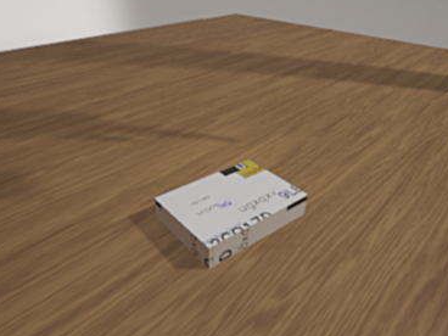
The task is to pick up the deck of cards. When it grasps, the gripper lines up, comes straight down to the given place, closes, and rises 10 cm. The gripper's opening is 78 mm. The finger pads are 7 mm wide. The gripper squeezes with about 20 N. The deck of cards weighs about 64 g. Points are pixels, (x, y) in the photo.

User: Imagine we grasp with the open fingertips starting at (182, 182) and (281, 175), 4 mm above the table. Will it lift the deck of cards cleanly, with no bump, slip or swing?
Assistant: No
